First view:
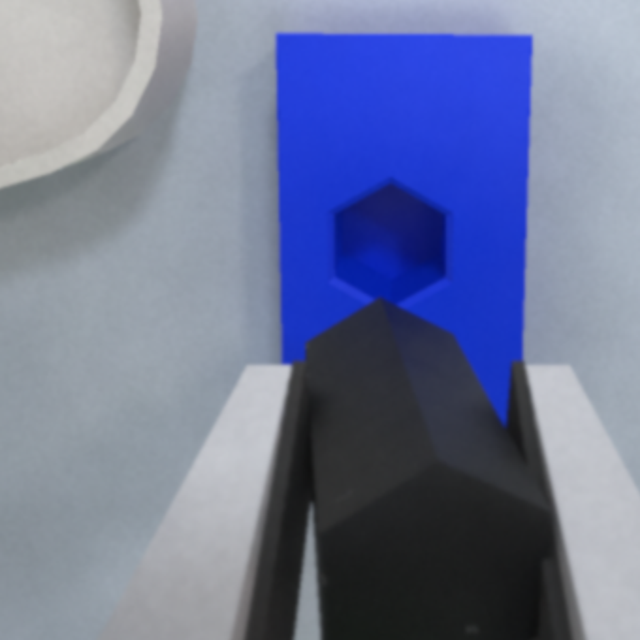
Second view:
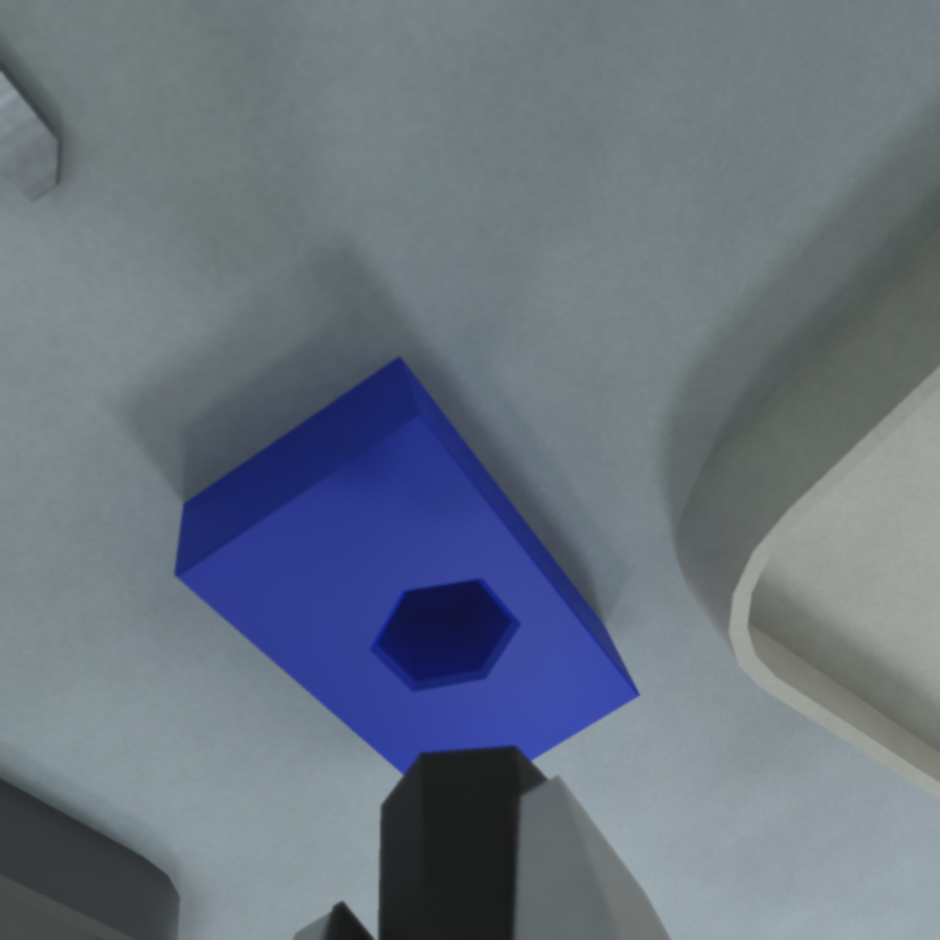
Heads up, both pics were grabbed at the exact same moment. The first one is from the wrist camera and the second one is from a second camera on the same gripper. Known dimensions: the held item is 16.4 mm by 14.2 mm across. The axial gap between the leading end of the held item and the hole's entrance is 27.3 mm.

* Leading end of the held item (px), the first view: (380, 378)
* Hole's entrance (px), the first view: (390, 247)
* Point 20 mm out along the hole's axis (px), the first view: (385, 297)
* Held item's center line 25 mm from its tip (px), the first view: (426, 543)
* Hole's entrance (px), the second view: (446, 636)
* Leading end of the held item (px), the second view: (470, 798)
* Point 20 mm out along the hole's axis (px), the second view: (482, 767)
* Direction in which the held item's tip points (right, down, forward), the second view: [-0.06, -0.57, 0.82]
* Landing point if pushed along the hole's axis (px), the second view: (422, 608)
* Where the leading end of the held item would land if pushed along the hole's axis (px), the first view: (387, 289)

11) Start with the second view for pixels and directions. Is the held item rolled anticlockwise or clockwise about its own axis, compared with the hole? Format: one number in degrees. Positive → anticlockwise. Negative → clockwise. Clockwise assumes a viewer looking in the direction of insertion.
0.4

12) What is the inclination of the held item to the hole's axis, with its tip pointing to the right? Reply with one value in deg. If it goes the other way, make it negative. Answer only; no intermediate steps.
8.7

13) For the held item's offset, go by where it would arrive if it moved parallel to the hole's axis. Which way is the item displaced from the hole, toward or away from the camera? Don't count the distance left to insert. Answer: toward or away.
toward

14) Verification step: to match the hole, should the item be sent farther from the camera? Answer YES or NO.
YES

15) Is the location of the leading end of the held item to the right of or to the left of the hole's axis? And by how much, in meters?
Left, 0.002 m

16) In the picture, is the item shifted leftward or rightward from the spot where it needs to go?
It's shifted leftward.

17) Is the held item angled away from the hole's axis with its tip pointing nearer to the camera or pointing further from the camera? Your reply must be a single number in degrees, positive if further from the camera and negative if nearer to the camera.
-2.3

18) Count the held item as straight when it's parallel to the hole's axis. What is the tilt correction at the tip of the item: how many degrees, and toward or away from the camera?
2.3° away from the camera
